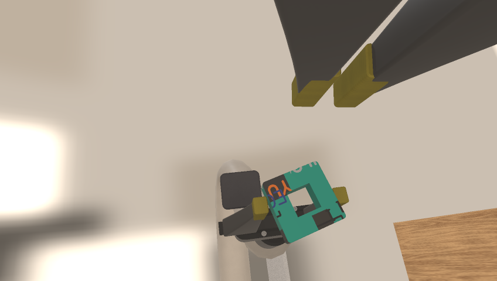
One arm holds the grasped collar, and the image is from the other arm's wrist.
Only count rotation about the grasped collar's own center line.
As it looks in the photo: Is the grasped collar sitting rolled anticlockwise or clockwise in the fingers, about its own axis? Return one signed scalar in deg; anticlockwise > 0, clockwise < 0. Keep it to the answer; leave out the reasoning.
15.6
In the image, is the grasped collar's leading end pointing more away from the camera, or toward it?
Toward
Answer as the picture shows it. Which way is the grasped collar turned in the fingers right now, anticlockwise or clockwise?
Anticlockwise
